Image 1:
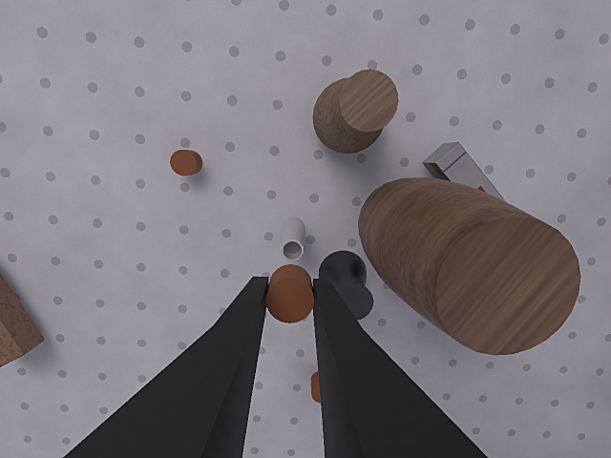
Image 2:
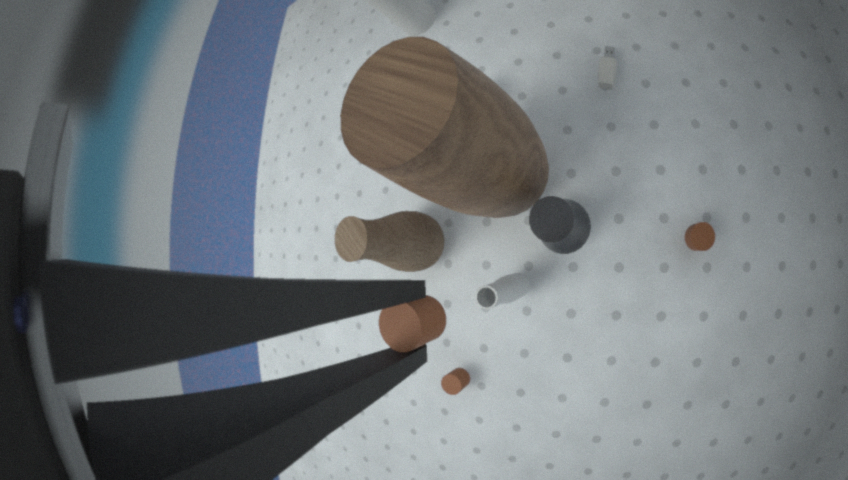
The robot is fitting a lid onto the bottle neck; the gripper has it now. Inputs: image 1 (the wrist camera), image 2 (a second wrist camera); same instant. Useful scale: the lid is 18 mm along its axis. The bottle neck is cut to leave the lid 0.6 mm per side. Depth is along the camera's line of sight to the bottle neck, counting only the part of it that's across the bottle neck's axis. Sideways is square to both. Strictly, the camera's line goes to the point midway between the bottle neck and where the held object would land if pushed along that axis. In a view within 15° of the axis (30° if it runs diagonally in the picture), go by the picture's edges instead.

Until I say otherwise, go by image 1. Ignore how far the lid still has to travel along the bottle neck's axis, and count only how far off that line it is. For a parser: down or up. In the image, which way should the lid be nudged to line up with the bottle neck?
down
